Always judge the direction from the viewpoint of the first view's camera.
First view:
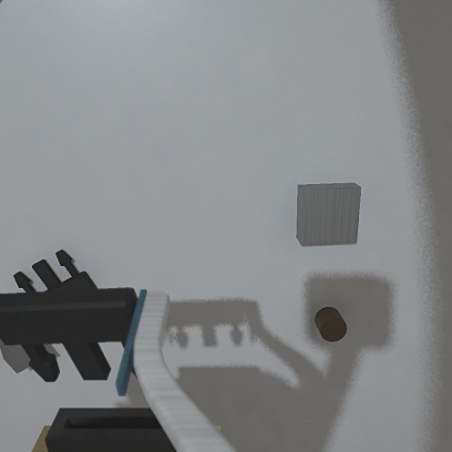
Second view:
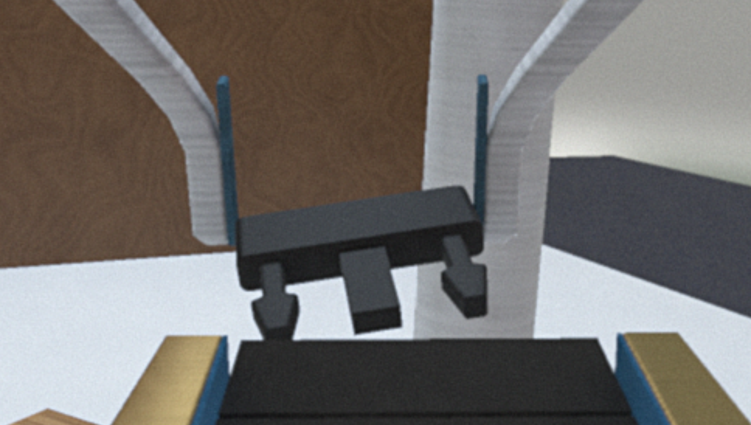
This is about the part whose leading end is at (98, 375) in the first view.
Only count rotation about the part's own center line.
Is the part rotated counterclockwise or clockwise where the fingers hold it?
Clockwise
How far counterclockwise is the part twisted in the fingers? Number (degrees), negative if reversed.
-5
